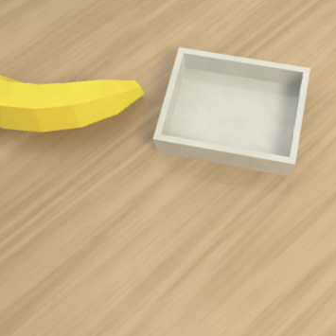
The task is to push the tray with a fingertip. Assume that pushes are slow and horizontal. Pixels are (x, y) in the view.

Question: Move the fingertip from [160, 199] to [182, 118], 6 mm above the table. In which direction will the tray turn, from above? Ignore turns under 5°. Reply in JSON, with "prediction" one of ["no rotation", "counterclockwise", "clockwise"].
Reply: {"prediction": "clockwise"}
